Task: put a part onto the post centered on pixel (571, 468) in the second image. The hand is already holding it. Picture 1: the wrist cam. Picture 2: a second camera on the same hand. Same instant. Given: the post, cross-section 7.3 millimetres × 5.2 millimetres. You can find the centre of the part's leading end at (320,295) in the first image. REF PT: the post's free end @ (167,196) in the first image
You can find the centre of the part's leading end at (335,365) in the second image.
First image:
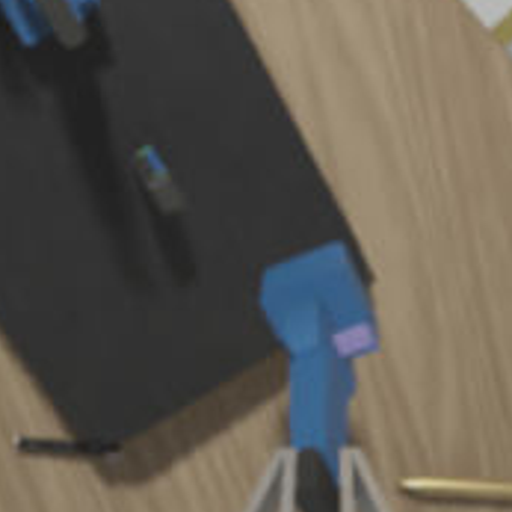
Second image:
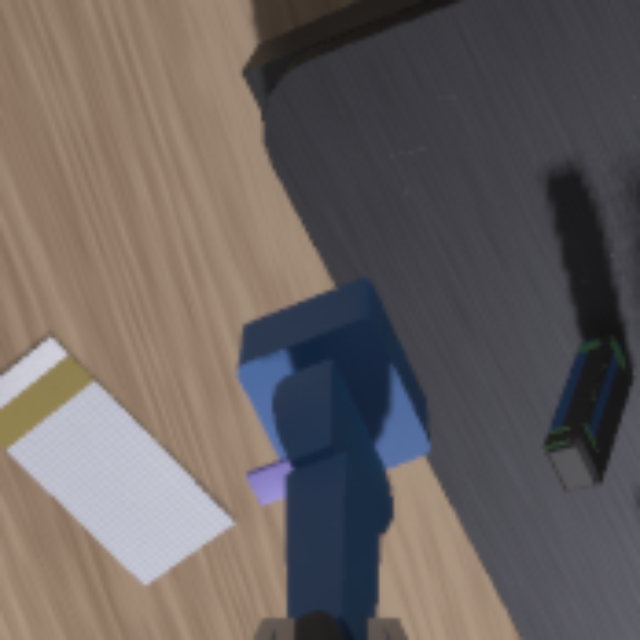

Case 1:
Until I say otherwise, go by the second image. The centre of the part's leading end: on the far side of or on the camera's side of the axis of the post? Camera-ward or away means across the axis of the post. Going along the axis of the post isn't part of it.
camera's side

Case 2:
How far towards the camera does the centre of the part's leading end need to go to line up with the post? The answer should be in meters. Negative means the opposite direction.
-0.0095

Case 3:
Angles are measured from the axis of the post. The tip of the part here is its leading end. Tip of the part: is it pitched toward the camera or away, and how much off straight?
Away, 11.3°

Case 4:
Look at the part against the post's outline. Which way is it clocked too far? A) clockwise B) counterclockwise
A

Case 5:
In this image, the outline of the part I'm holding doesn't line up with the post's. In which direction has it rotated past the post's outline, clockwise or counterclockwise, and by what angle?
Clockwise, 3.0°.

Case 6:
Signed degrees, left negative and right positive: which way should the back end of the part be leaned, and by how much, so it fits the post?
-13.5°

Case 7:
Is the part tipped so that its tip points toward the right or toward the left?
Its tip points toward the left.

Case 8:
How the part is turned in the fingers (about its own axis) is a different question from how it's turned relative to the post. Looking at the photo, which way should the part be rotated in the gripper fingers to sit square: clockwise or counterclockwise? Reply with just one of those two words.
clockwise

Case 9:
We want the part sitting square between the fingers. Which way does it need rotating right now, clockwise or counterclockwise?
It needs rotating clockwise, by 23.0°.
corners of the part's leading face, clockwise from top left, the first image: (261,270), (341,239), (378,320), (301,349)
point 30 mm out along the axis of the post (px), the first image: (194,240)
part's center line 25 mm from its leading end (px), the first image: (319,359)
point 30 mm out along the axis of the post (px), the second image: (522,617)
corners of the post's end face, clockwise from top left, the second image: (543,450), (577,441), (599,486), (565,494)
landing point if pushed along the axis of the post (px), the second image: (365,310)
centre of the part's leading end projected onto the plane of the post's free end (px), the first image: (302,274)

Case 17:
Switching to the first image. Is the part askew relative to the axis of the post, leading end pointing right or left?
right

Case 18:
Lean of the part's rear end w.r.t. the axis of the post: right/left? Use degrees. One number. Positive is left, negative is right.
+16.2
